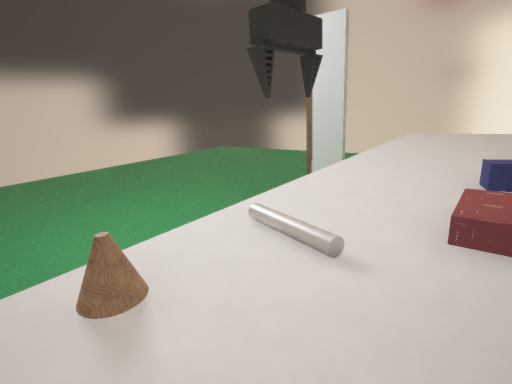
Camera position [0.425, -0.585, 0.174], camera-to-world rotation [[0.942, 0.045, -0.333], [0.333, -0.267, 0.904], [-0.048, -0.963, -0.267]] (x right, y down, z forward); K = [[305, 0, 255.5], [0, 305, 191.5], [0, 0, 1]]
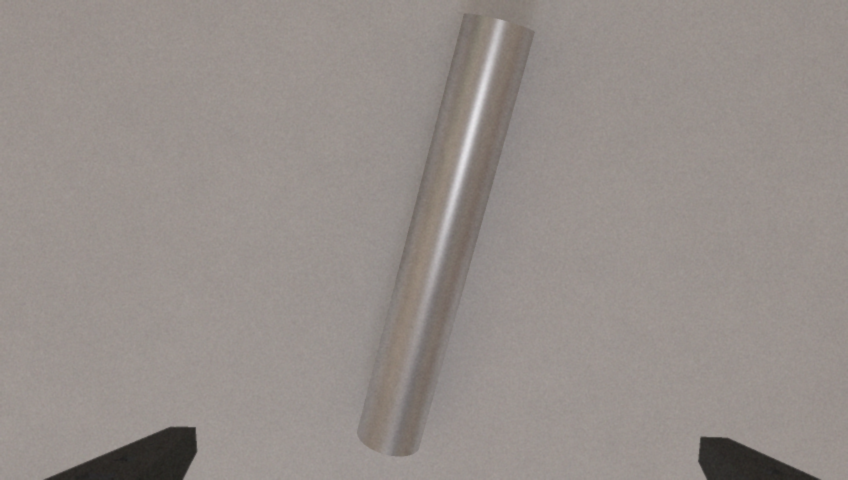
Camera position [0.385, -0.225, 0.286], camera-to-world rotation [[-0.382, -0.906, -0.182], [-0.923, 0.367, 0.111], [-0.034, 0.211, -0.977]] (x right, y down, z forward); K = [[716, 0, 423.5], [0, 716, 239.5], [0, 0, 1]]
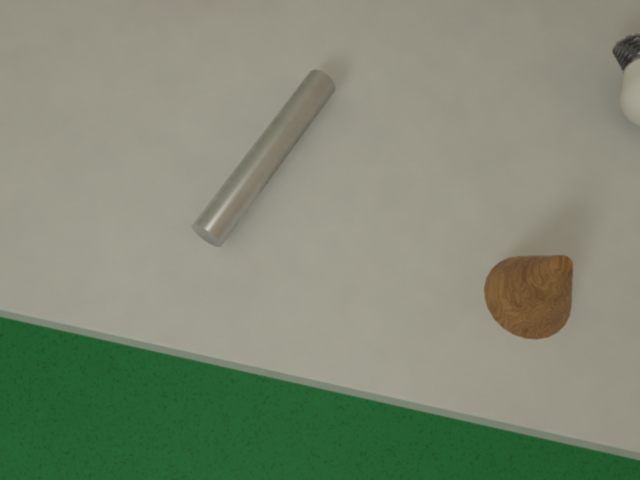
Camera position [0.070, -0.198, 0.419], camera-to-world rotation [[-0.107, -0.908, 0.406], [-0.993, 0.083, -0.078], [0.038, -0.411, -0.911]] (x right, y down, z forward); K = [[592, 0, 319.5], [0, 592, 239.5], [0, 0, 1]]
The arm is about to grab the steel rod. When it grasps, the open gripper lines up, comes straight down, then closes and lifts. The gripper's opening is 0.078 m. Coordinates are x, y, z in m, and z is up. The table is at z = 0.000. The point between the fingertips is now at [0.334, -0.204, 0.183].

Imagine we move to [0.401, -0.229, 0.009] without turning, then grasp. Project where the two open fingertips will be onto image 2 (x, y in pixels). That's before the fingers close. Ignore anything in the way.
[338, 39] and [547, 40]

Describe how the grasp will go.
It swings in the fingers, since they grip too far from its center of mass.

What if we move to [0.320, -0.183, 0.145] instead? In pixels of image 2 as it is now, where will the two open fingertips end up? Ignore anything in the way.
[198, 440] and [560, 447]

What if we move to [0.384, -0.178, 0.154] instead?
[13, 186] and [427, 190]

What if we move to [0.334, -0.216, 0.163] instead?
[290, 364] and [721, 371]

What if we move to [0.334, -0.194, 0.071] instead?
[292, 275] and [544, 279]

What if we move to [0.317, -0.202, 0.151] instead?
[280, 438] and [661, 446]
